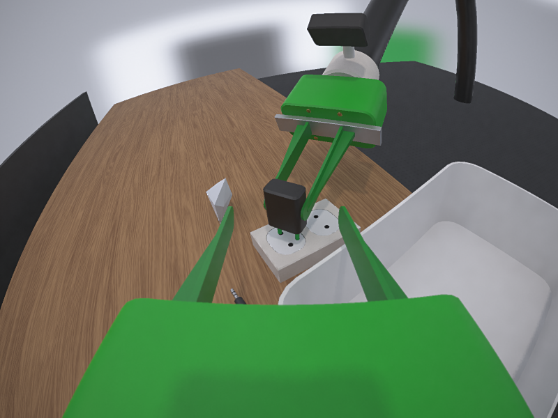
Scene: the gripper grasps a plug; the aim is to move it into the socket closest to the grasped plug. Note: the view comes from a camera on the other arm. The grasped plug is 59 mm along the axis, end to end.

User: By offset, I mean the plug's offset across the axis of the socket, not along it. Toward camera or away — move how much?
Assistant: 2.6 mm toward the camera.

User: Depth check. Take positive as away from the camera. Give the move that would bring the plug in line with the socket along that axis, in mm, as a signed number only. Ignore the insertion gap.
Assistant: -2.6

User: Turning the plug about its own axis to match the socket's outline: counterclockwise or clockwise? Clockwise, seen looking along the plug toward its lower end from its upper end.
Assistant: clockwise

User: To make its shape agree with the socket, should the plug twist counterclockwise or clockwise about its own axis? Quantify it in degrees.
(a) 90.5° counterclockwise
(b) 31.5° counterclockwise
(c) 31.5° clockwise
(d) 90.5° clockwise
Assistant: c

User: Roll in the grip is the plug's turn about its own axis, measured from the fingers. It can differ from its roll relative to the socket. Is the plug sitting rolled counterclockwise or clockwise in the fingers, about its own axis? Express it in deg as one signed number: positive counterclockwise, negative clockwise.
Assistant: 0.0

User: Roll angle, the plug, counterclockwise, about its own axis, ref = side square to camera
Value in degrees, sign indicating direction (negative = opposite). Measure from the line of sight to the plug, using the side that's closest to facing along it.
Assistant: -31.8

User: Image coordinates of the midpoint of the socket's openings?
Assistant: (285, 238)

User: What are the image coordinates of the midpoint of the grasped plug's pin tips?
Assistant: (288, 236)

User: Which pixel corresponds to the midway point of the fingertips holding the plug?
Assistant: (283, 213)

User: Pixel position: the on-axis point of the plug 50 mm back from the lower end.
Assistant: (284, 195)

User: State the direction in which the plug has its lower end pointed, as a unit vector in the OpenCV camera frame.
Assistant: [0.09, 0.74, 0.66]

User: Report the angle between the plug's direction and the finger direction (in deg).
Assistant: 71.7°

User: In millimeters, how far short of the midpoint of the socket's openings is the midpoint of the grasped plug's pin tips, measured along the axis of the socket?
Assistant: 0.7 mm

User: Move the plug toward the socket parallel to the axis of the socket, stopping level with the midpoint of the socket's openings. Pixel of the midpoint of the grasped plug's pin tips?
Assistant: (288, 236)

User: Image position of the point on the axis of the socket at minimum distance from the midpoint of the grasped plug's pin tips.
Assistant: (285, 238)

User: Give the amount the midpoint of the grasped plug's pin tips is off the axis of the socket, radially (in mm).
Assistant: 4.1 mm
